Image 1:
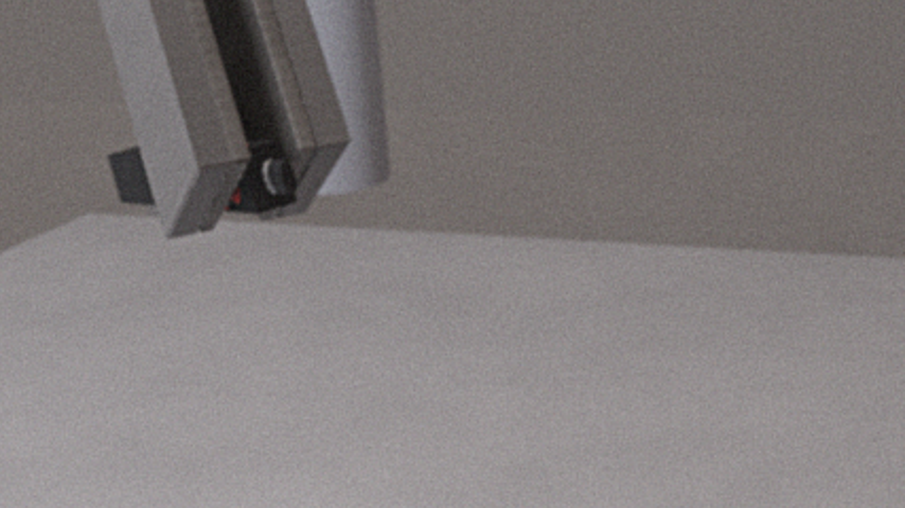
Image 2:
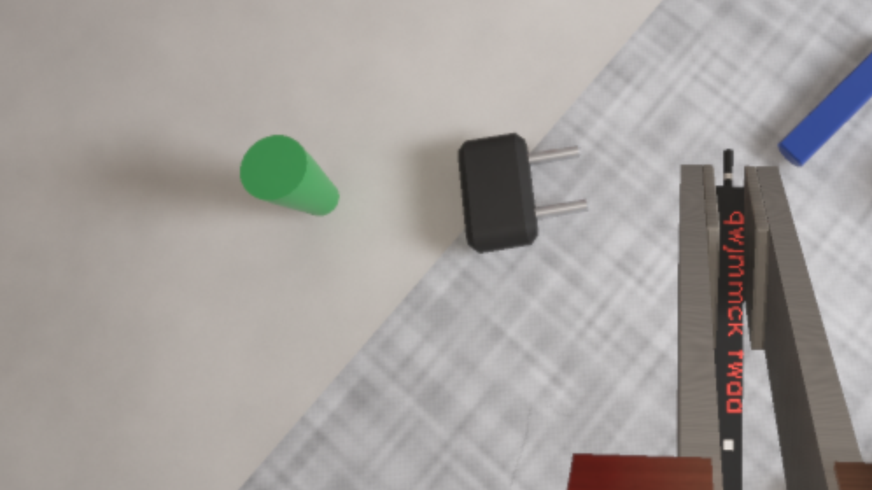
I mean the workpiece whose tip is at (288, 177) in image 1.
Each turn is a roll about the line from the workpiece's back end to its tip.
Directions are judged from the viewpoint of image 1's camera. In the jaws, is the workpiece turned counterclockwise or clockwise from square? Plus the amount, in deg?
6.2° counterclockwise
